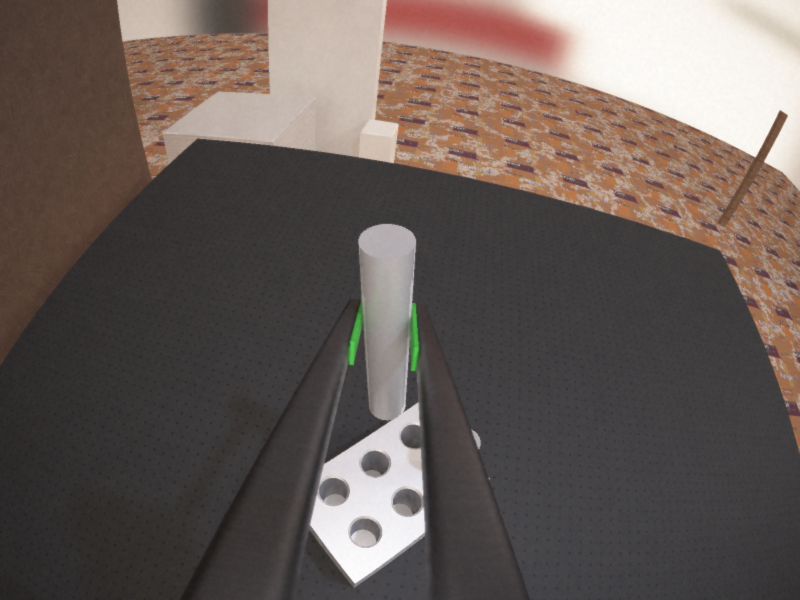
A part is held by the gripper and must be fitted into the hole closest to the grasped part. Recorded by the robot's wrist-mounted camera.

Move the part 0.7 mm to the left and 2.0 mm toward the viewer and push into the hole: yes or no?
No. That move goes the wrong way. Swing the part's tail end 5° to the right, pivoting on its leading end. Shift the part 0.7 mm to the left and 2.0 mm away from the viewer. Then slide it straight in.
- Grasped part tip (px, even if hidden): (387, 405)
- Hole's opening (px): (375, 462)
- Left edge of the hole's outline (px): (361, 460)
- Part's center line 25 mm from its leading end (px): (387, 372)
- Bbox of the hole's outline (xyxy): [361, 449, 389, 475]
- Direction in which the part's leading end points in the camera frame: [-0.02, 0.70, 0.72]
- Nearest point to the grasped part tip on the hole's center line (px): (386, 401)
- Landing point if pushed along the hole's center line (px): (375, 466)
